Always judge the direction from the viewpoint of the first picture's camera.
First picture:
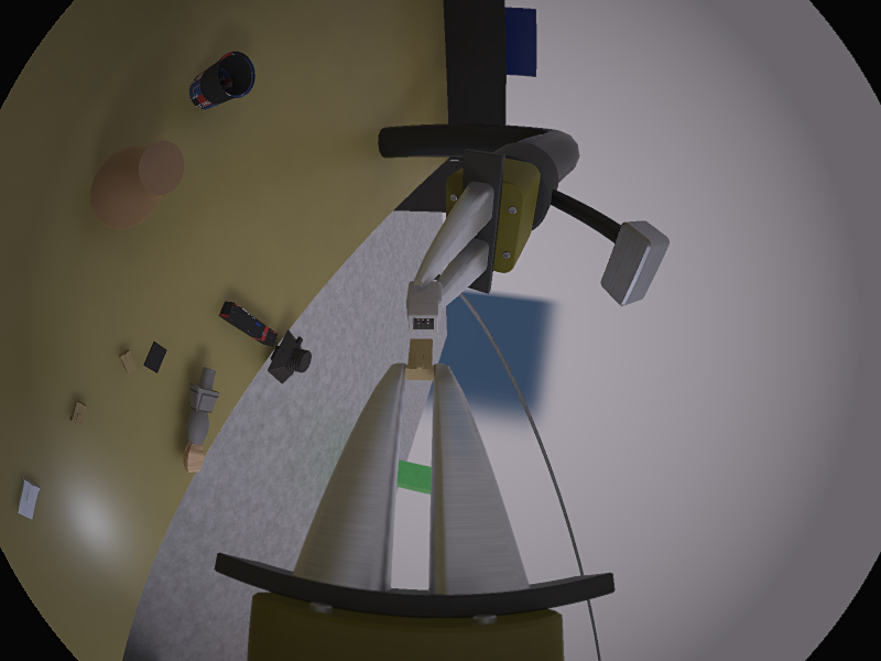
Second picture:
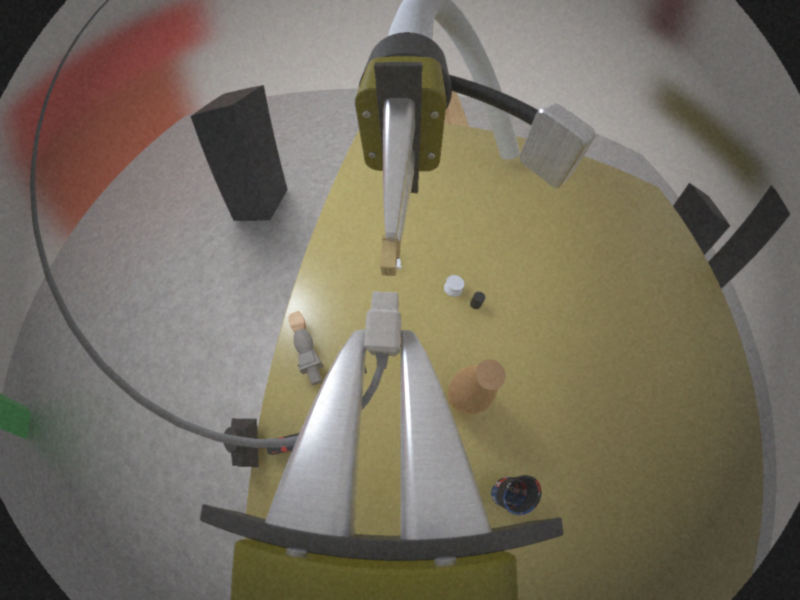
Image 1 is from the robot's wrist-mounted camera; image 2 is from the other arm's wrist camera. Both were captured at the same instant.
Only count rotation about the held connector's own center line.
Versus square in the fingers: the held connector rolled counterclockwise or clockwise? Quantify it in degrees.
0°
